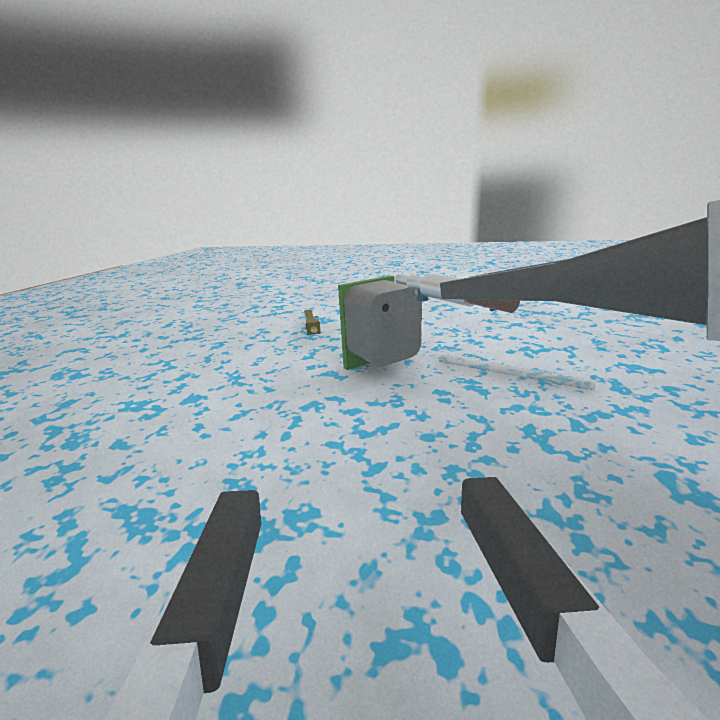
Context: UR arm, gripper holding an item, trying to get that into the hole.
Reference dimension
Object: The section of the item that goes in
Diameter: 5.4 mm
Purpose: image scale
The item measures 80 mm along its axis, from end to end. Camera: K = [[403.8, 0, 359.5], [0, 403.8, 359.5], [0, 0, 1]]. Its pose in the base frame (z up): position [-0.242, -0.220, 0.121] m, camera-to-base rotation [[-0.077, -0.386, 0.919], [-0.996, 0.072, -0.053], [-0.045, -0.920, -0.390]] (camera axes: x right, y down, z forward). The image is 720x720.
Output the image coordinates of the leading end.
[398, 278]
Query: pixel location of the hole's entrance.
[385, 307]
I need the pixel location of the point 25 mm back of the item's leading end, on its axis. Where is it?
[427, 284]
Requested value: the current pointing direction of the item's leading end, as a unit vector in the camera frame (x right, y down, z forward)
[-0.56, -0.28, 0.78]
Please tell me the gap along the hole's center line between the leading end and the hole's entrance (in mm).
11.7 mm
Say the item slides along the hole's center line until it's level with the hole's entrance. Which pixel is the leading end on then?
[386, 275]
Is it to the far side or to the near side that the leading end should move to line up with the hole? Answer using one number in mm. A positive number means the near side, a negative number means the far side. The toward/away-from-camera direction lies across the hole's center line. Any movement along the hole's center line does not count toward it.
-6.6
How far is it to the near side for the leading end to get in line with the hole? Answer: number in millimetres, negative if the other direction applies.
-6.6
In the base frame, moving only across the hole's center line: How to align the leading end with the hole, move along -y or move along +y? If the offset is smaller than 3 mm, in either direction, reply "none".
none
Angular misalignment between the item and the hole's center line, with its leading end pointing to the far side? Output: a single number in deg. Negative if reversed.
0
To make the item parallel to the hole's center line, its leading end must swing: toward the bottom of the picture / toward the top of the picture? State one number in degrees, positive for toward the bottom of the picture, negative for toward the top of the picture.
-1
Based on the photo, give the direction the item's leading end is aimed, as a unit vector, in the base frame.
[0.87, 0.50, -0.02]
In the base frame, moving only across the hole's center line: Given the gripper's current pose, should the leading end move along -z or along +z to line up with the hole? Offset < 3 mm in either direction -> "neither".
-z
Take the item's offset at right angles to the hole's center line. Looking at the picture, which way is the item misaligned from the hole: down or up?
Up
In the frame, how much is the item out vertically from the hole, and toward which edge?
19.0 mm, toward the top edge
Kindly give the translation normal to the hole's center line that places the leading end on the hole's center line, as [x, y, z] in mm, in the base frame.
[-0.5, 0.9, -20.0]
